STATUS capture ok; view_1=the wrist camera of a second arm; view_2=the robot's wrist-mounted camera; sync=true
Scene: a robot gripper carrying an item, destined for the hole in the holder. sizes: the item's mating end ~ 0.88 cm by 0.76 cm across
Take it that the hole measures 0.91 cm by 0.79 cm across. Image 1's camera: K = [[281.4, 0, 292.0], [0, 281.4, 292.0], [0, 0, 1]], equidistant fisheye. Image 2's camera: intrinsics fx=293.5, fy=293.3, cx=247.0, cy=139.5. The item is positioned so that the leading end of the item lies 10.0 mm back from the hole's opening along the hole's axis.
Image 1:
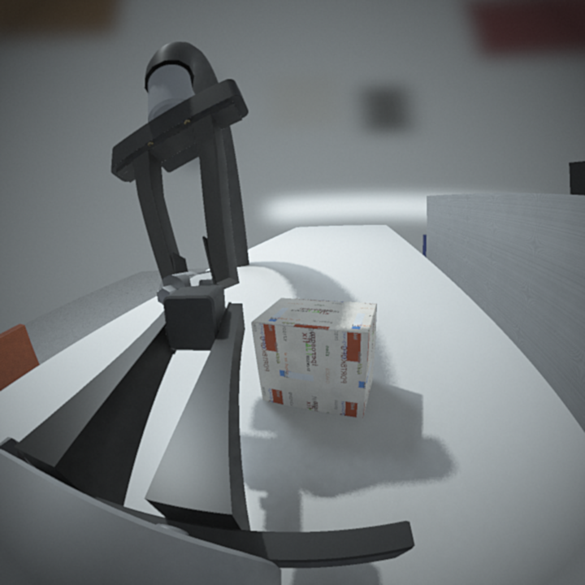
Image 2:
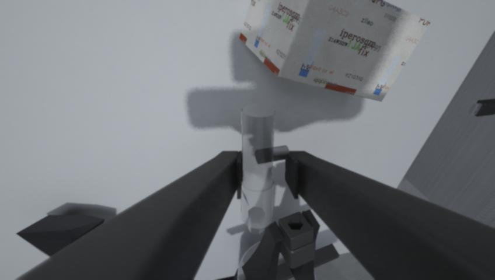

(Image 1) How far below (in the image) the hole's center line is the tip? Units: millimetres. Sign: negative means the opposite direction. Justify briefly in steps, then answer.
Tip at x=163, y=296, hole at x=208, y=304
Gap along the axis ≈ 10.0 mm
Pushed straight in, it lands at x=154, y=302
Its miss has a component of 2.5 px toward the top of the picture
Scale that way ≈ 2.35 px/mm
Offset = 2.5 / 2.35 = 1.1 mm
So: -1.1

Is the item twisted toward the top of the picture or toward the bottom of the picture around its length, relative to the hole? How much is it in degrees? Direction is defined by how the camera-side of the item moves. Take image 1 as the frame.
3 degrees up

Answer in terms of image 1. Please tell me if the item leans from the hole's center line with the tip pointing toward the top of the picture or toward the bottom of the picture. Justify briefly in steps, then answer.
Tip at x=163, y=296
50 mm back along its center line: x=204, y=284
If it were straight, that would be at x=194, y=278
The difference has a component of 5.7 px toward the bottom of the picture
At about 1.59 px/mm, that's 5.7 / 1.59 = 3.6 mm
Its rear end leans asin(3.6 / 50) = 4° that way, so its tip points toward the top of the picture
So: Up

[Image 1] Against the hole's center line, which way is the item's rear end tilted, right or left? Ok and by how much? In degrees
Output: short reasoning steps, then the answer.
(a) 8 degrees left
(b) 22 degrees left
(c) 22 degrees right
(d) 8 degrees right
Tip at x=163, y=296
50 mm back along its center line: x=204, y=284
If it were straight, that would be at x=194, y=278
The difference has a component of 10.3 px right
At about 1.52 px/mm, that's 10.3 / 1.52 = 6.8 mm
Its rear end leans asin(6.8 / 50) = 8° that way, so its tip points left
So: d
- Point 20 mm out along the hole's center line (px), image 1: x=218, y=293
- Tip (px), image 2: x=256, y=229
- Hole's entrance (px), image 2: x=295, y=224
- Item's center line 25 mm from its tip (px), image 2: x=256, y=190
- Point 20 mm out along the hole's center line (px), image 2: x=295, y=198
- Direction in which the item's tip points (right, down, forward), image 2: [0.00, 0.90, 0.44]
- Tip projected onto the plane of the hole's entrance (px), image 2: x=257, y=241
